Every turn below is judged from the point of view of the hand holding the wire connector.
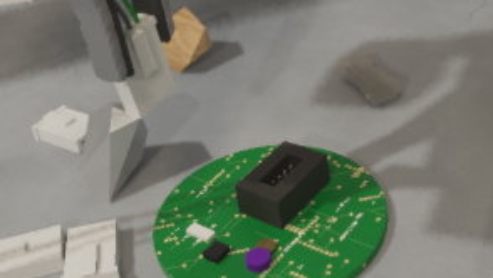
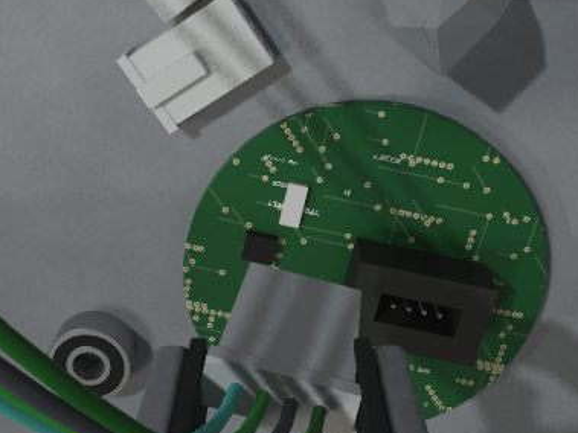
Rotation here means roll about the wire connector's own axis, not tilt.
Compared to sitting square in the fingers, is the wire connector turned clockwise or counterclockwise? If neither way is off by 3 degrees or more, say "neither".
clockwise
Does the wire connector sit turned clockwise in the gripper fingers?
yes
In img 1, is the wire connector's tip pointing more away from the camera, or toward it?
away
